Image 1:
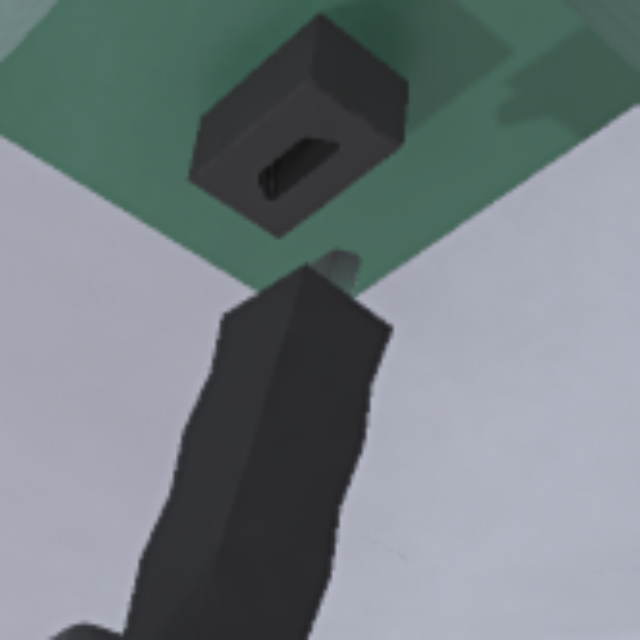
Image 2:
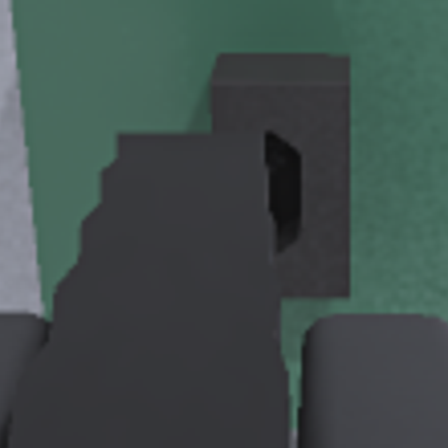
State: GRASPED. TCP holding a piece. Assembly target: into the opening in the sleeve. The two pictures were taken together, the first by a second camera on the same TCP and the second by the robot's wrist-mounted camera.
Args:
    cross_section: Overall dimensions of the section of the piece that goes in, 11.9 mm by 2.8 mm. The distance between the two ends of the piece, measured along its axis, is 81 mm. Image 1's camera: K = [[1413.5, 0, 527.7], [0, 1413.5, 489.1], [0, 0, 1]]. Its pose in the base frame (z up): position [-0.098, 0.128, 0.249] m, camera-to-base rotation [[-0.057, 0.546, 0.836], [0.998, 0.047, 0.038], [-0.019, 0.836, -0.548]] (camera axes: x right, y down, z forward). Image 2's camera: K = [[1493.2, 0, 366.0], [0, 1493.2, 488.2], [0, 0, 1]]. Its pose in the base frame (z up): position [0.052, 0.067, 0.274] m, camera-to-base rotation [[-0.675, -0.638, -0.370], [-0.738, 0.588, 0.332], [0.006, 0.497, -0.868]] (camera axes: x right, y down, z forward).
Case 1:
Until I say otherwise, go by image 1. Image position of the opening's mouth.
(293, 166)

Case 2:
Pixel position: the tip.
(323, 266)

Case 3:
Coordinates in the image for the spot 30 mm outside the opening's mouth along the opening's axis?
(261, 369)

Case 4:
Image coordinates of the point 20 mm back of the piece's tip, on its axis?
(283, 403)

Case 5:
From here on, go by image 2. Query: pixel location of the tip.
(196, 200)

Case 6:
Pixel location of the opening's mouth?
(281, 195)

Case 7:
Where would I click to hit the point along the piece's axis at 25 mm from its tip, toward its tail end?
(189, 270)

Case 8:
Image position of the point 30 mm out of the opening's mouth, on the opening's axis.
(266, 312)

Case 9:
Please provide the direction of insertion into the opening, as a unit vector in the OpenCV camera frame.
[-0.01, -0.50, 0.87]

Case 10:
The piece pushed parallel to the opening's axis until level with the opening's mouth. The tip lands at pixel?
(204, 171)

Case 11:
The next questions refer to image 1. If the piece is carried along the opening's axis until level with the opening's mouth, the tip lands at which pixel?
(330, 211)

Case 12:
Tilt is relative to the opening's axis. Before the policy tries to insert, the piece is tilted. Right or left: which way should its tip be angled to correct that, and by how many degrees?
Left, 7 degrees

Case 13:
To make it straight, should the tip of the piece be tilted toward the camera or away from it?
The tip should be tilted 3° away from the camera.

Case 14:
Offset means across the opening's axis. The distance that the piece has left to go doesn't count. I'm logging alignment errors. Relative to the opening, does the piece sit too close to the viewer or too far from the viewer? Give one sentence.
It sits too far from the viewer.

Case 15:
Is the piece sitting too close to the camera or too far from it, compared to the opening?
Too far

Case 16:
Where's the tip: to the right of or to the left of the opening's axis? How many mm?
5 mm right

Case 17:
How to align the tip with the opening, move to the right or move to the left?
Left
